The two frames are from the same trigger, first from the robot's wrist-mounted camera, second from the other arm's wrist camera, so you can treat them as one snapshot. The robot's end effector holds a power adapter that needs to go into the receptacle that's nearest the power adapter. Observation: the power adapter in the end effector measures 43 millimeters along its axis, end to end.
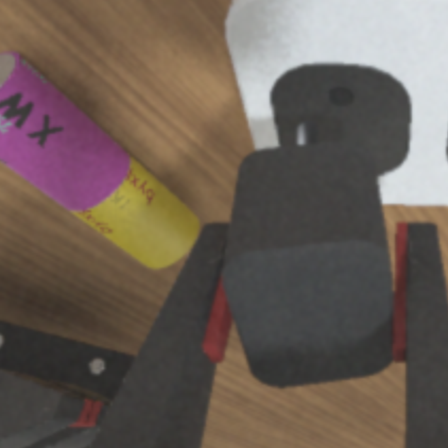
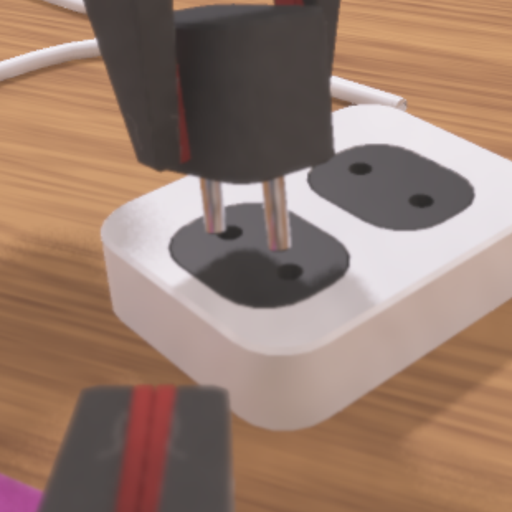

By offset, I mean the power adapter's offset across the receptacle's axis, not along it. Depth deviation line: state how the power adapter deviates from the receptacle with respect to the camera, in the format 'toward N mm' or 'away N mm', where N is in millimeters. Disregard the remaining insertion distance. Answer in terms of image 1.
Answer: away 4.8 mm
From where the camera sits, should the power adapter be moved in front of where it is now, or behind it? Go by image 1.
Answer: in front
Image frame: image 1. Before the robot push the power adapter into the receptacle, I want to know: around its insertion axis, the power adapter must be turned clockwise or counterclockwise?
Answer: Clockwise
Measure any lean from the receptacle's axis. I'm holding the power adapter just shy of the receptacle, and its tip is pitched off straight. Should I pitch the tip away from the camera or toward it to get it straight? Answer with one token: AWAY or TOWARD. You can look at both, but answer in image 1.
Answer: TOWARD
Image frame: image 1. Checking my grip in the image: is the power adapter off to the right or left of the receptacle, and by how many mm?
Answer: Left, 5.2 mm
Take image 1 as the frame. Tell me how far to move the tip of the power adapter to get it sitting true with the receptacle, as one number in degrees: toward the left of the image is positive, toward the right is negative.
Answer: -6°
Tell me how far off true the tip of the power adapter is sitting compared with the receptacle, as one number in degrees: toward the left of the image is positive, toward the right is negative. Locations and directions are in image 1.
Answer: 6°
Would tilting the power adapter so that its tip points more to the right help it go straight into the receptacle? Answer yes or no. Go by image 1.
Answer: yes
